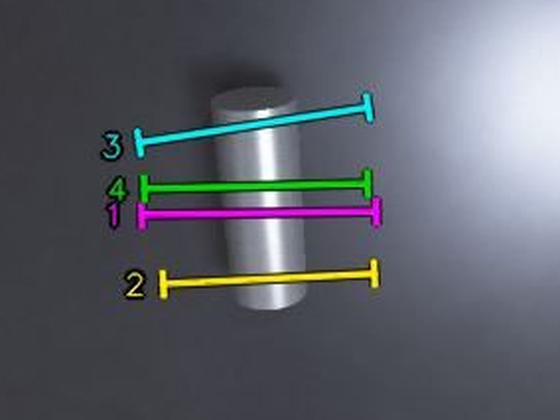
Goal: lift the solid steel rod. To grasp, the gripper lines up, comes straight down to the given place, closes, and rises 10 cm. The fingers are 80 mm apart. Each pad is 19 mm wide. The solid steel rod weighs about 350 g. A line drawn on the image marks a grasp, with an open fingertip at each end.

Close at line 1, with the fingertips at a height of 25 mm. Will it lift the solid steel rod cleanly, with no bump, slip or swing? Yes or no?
No
